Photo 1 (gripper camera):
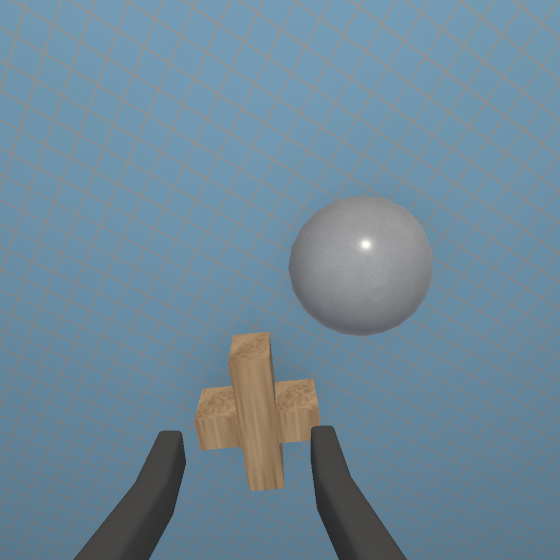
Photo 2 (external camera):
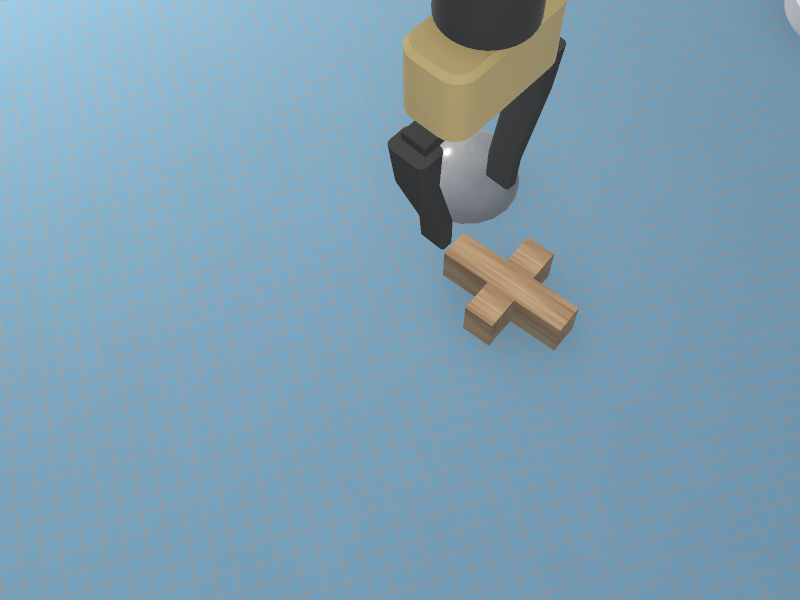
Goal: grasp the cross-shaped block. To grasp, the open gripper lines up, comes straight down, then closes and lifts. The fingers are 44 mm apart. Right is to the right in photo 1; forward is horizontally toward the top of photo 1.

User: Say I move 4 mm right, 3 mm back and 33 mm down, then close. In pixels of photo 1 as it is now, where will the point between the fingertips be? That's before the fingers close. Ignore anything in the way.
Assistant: (261, 391)

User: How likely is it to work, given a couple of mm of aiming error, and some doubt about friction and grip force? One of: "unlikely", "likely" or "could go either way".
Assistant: unlikely

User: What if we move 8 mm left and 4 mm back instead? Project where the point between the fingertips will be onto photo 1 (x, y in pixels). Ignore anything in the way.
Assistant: (223, 455)
